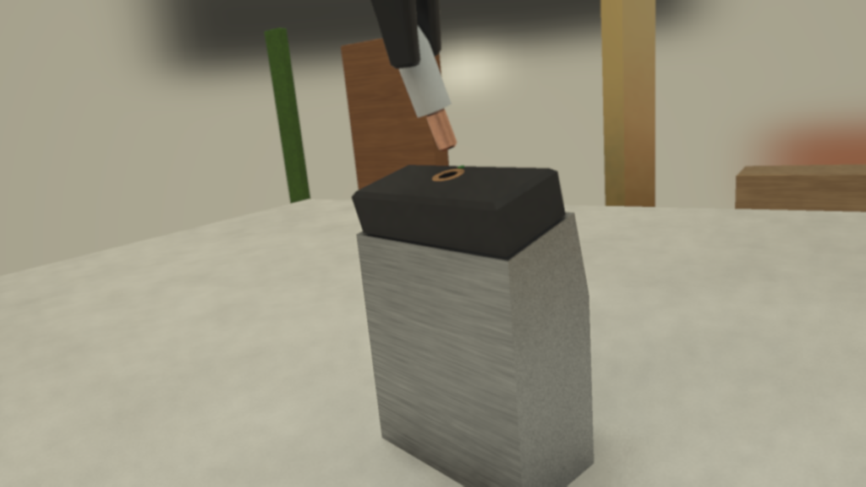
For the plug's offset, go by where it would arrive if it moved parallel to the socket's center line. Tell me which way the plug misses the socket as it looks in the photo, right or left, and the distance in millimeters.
Right, 2 millimeters
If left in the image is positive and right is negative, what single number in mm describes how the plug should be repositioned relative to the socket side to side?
+2 mm
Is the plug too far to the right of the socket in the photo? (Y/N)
Y
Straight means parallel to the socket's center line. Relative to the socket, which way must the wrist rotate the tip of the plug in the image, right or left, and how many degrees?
Left, 6 degrees
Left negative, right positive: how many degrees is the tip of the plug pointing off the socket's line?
6°
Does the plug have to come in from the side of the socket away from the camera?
No
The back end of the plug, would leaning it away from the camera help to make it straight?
No
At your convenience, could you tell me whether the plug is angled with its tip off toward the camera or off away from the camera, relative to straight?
Toward
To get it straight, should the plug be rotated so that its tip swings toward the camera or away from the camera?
Away from the camera
